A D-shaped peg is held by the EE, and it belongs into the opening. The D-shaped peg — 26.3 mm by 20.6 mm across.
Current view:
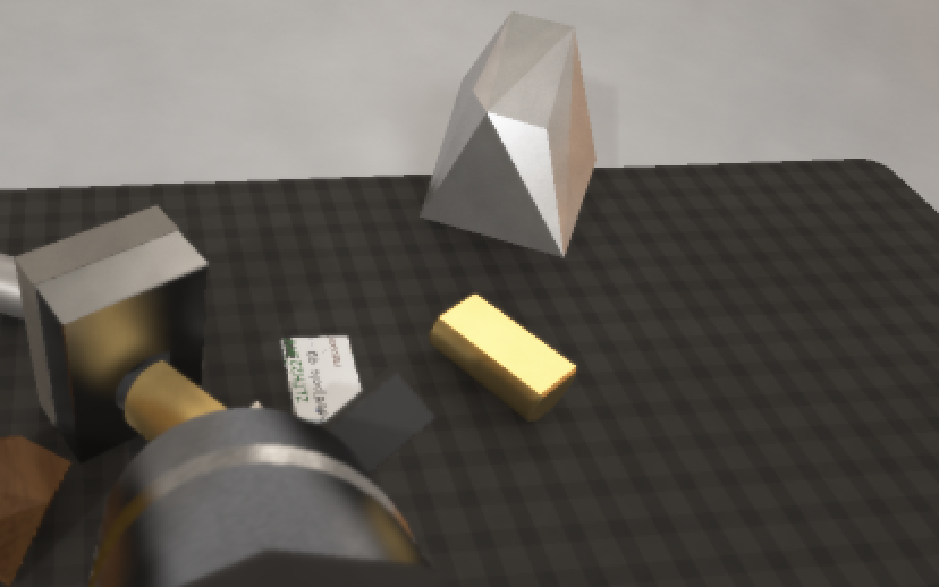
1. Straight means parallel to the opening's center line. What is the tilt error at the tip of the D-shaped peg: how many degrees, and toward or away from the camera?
5° away from the camera
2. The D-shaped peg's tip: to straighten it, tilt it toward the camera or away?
Toward, by 5°.
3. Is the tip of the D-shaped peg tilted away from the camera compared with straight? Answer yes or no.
yes
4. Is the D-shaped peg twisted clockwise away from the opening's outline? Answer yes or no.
No
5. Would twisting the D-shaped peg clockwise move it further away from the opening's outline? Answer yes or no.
No
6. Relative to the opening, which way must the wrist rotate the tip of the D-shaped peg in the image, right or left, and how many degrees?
Right, 12 degrees
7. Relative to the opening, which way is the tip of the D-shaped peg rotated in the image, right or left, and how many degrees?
Left, 12 degrees
